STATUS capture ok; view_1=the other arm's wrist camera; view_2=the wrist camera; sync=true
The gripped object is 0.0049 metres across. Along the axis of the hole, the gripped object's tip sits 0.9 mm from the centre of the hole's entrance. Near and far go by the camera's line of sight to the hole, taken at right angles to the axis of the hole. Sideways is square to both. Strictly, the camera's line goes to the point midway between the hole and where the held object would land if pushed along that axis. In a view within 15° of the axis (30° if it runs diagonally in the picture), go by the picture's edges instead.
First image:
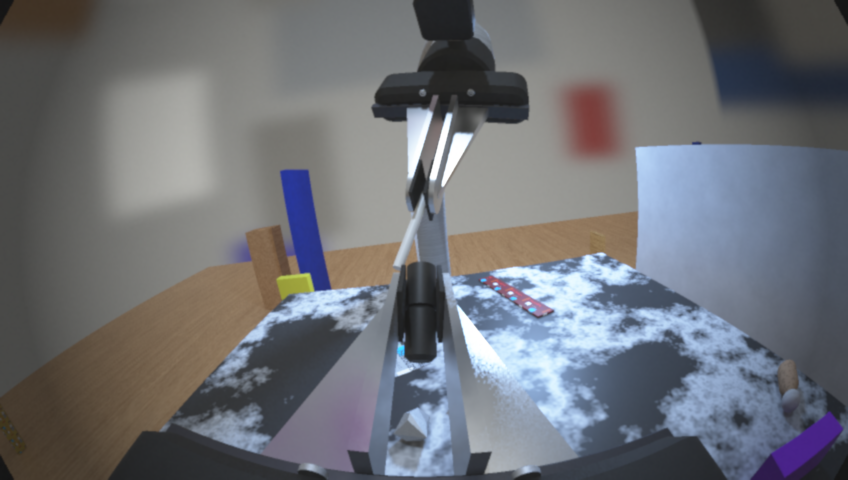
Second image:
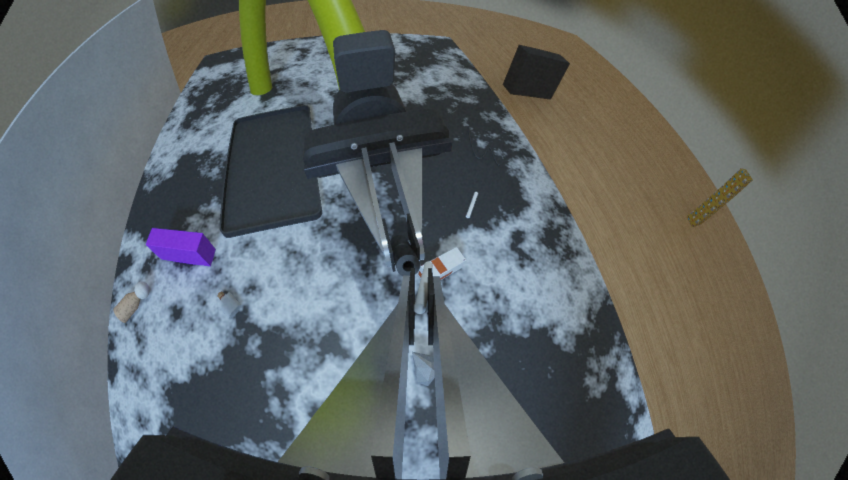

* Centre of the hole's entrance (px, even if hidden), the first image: (421, 268)
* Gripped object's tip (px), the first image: (397, 268)
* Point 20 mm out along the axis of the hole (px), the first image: (421, 231)
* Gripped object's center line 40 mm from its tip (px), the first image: (423, 201)
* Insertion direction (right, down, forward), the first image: [-0.01, 0.84, -0.54]
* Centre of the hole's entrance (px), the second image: (408, 266)
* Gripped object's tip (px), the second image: (428, 265)
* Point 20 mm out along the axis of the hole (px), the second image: (414, 281)
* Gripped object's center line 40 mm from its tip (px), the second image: (421, 300)
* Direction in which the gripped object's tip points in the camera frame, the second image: [0.09, -0.28, 0.96]
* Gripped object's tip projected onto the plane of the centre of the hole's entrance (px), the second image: (428, 265)
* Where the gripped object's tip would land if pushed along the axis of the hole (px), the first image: (397, 269)

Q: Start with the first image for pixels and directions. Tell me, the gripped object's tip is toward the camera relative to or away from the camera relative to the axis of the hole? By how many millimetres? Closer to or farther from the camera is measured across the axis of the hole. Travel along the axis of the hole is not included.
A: Away, 2.6 mm

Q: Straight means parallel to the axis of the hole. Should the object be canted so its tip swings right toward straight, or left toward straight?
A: Right

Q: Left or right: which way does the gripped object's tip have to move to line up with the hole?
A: Right

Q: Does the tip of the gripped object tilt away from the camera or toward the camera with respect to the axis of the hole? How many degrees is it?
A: Away, 4°

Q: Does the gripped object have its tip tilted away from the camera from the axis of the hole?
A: Yes

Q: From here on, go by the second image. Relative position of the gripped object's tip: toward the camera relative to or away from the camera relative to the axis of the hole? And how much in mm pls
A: Away, 5.0 mm

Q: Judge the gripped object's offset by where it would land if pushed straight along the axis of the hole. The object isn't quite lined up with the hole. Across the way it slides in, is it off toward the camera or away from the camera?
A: away
